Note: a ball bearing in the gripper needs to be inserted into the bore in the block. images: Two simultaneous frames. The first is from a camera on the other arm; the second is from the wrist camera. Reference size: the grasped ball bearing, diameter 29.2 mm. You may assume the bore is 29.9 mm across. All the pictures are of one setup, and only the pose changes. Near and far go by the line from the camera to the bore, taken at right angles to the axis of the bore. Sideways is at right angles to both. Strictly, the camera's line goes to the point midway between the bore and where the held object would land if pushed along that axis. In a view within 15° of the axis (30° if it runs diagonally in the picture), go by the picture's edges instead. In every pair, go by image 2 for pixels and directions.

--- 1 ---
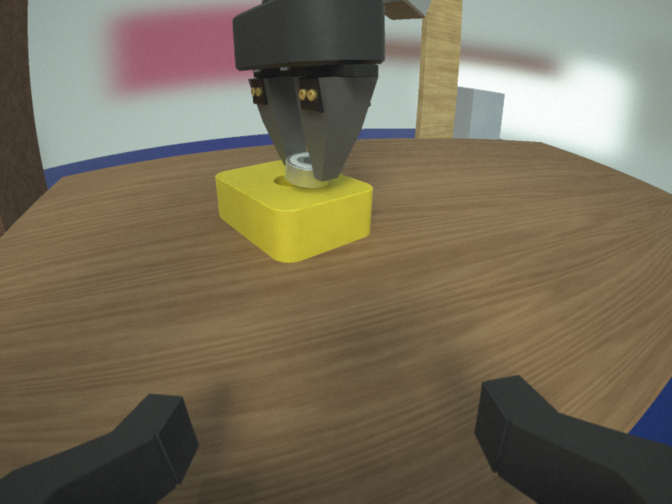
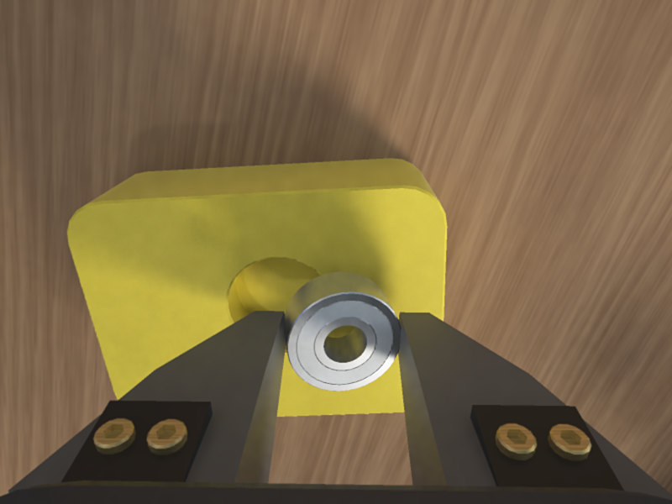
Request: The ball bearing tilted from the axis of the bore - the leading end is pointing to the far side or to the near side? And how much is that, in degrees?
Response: 1.8 degrees to the far side

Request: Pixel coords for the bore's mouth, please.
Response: [280, 306]

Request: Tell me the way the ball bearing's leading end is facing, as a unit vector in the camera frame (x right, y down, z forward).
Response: [-0.16, -0.39, 0.91]

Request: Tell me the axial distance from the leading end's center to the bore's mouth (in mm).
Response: 5.5

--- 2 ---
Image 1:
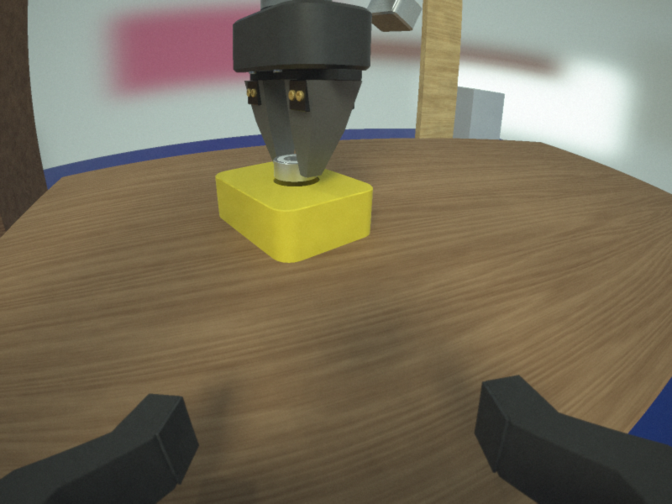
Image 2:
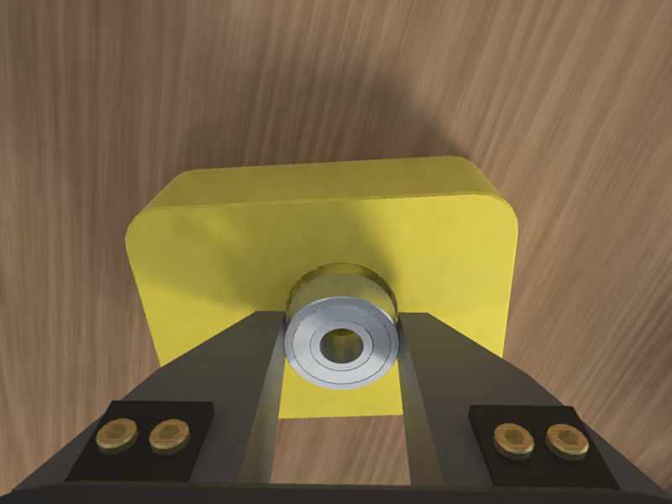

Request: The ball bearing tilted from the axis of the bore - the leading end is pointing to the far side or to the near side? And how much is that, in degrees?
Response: 0.1 degrees to the far side

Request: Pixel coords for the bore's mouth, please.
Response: [341, 312]

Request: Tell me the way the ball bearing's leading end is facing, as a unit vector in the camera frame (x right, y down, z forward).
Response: [0.01, -0.46, 0.89]

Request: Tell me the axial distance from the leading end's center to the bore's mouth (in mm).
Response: 3.0

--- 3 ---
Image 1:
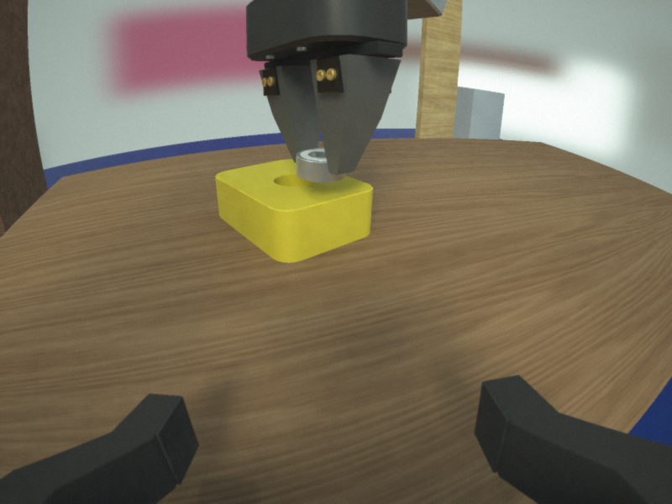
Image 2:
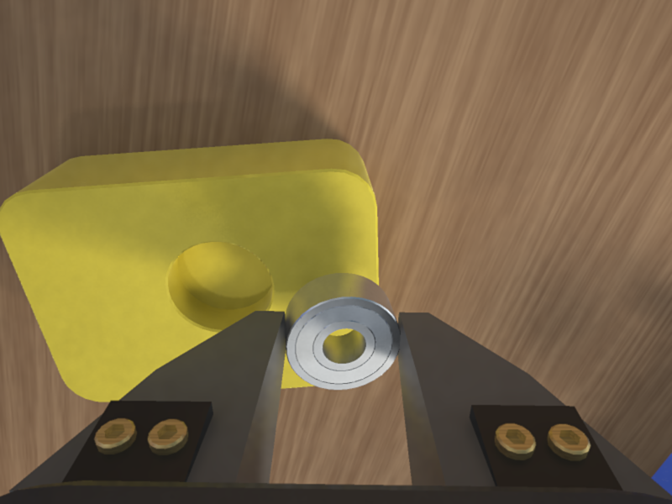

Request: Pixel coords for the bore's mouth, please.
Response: [220, 289]

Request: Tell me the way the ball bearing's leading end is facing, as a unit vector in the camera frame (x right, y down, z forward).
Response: [-0.12, -0.46, 0.88]

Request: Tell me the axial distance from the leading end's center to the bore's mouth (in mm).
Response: 12.4

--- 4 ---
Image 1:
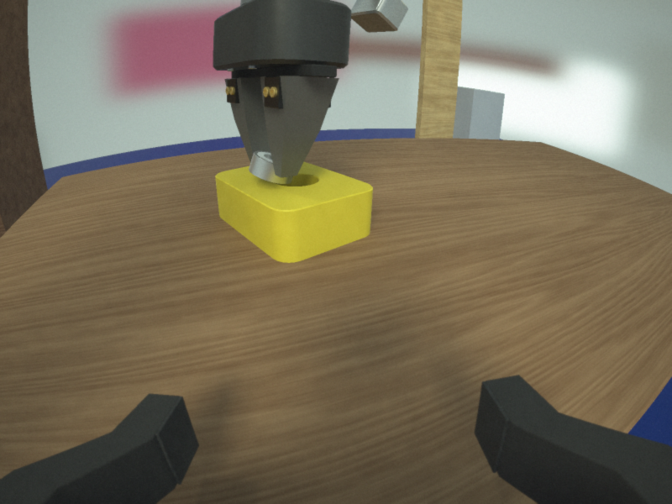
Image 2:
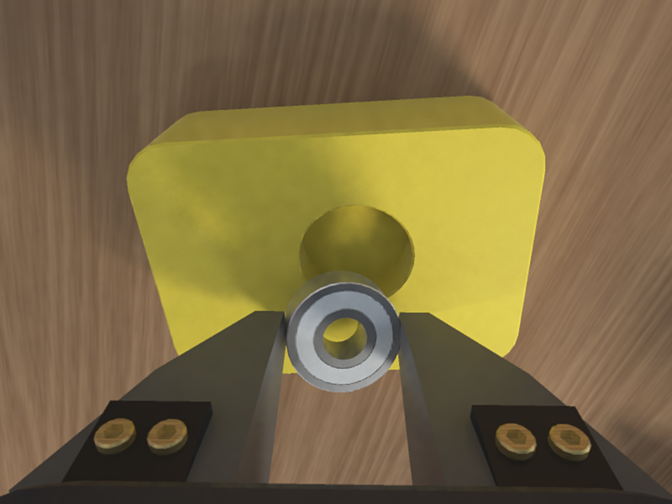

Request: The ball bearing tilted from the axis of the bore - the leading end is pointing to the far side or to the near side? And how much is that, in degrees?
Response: 17.4 degrees to the far side

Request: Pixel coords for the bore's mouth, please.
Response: [355, 258]

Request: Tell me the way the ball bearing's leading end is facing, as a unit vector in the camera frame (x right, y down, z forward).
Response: [-0.14, -0.21, 0.97]

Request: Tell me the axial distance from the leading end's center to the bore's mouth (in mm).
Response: 5.1

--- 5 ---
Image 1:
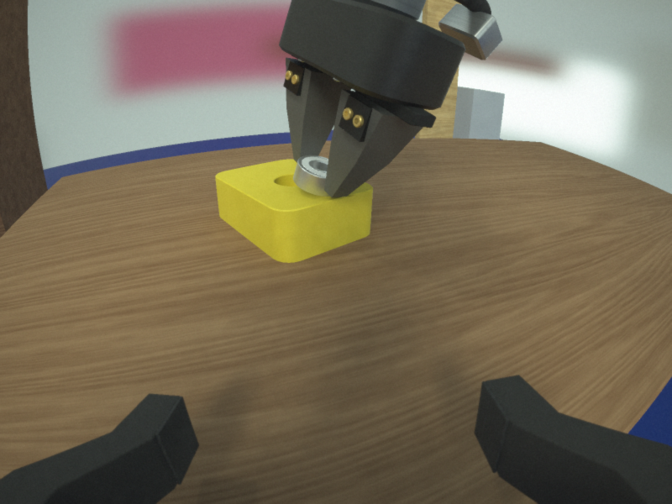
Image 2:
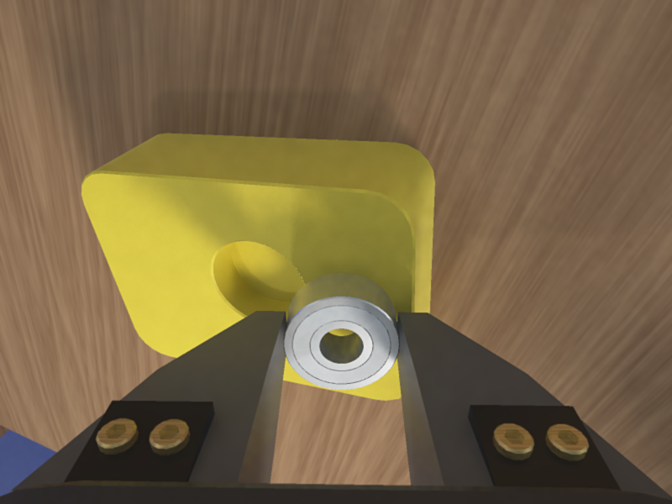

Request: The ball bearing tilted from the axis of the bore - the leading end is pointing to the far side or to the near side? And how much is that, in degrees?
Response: 14.4 degrees to the far side

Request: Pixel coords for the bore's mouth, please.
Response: [257, 285]

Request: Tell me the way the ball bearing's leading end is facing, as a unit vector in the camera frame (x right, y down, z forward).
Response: [0.02, -0.46, 0.89]

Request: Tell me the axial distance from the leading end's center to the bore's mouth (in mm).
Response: 4.8

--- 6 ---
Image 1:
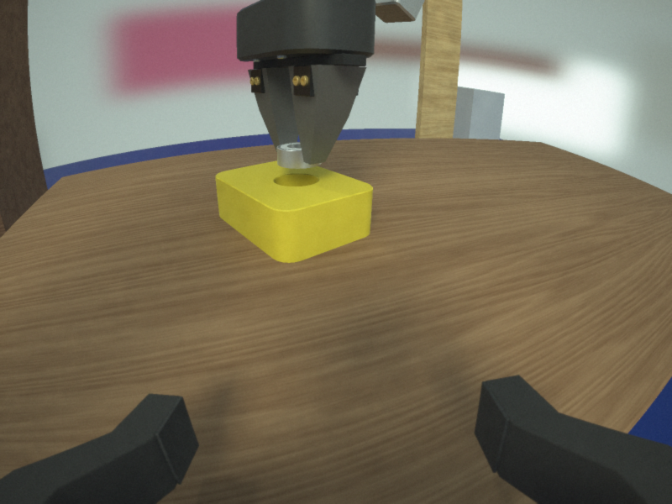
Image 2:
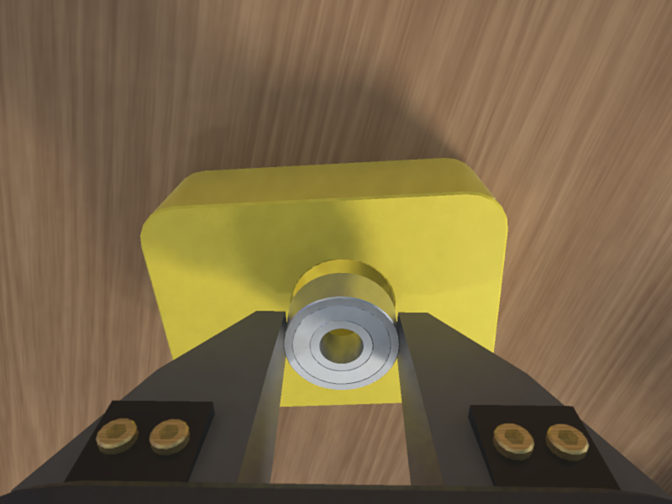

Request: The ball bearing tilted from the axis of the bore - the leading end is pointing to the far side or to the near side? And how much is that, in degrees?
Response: 0.0 degrees

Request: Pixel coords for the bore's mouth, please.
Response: [342, 305]

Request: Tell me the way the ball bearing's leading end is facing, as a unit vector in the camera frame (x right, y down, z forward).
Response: [0.02, -0.46, 0.89]

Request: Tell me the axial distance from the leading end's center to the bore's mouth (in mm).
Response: 11.0
